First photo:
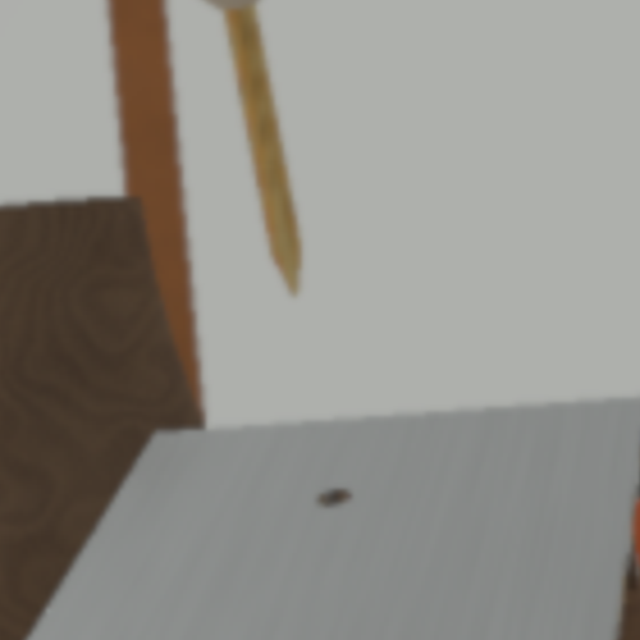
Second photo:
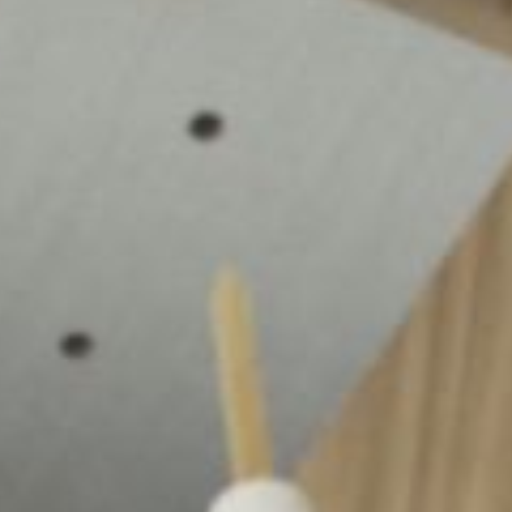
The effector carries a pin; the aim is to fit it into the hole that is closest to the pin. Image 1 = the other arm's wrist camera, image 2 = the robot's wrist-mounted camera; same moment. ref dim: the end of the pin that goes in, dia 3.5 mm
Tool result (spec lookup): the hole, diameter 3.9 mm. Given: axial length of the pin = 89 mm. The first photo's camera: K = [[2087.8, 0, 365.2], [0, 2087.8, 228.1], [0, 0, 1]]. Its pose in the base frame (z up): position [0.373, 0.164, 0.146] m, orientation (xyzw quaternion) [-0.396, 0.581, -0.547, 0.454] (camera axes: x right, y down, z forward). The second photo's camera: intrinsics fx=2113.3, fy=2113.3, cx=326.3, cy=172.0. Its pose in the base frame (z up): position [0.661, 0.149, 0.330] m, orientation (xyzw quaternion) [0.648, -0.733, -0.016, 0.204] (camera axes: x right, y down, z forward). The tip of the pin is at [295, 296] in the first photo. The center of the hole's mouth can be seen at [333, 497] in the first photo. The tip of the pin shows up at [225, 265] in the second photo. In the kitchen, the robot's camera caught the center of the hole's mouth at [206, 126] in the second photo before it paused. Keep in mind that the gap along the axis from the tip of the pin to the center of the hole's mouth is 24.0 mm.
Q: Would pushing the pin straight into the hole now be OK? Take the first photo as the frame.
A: Yes. It's lined up and straight, so slide it straight in.
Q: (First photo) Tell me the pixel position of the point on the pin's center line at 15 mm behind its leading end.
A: [269, 163]
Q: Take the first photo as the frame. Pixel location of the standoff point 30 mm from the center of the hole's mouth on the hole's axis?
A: [284, 244]
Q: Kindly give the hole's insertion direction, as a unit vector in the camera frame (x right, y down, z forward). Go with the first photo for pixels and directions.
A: [0.17, 0.93, 0.33]
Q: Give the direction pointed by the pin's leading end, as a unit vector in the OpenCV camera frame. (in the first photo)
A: [0.17, 0.93, 0.33]
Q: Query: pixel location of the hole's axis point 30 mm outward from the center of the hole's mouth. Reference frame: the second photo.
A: [230, 305]
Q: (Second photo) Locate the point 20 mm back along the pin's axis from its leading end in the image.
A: [244, 403]
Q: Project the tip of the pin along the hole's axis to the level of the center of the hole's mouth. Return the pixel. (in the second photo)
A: [206, 126]
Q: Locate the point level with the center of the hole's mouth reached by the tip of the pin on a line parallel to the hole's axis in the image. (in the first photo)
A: [334, 497]
